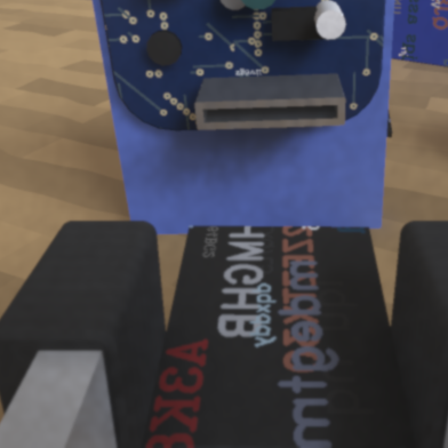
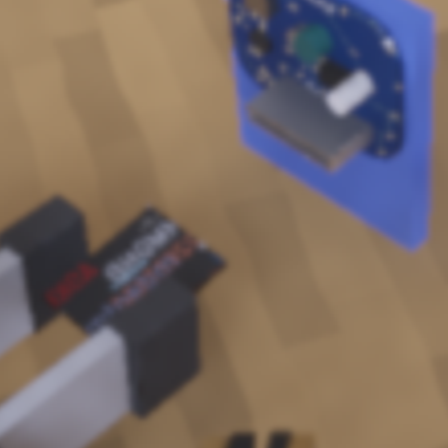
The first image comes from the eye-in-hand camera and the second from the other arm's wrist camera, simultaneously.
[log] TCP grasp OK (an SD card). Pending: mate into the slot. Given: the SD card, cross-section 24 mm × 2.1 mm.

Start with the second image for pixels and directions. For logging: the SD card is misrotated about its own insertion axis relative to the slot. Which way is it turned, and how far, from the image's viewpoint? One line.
clockwise 2 degrees
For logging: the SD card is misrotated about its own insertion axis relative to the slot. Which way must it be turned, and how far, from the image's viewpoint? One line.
counterclockwise 2 degrees
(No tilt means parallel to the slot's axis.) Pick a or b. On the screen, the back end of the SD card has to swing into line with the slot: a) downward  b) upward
b
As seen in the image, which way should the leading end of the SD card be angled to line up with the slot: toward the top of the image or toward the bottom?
bottom
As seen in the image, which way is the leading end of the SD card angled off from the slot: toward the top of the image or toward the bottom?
top
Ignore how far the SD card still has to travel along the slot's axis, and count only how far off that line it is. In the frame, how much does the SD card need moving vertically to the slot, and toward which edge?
3 mm, toward the top edge
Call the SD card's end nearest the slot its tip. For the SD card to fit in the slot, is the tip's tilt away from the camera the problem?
No
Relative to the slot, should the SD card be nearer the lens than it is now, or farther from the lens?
Nearer
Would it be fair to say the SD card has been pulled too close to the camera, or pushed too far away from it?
pushed
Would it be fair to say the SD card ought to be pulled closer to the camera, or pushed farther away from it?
pulled
